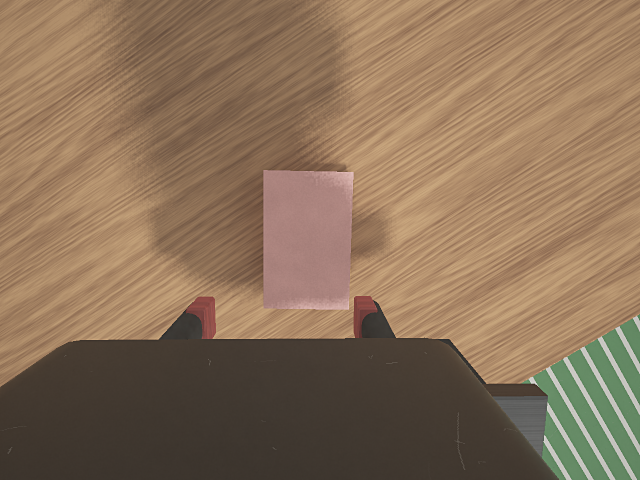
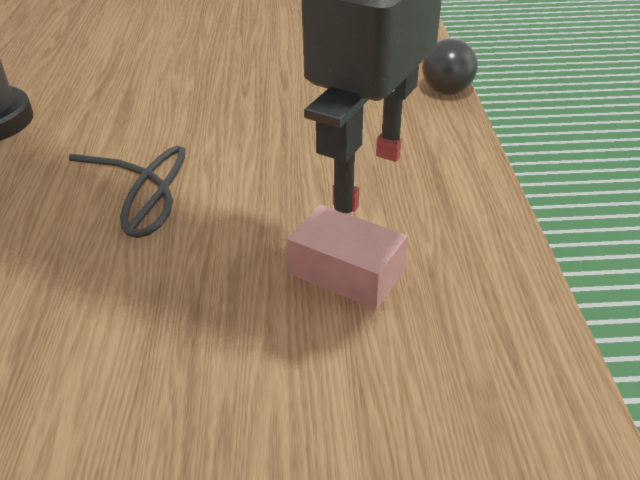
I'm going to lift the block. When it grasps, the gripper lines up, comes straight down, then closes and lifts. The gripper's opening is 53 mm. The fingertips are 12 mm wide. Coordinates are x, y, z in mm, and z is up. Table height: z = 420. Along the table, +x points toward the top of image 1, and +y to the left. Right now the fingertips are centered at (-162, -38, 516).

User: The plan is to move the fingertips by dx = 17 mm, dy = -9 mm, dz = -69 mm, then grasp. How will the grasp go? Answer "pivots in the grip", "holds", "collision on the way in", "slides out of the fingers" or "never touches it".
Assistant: holds
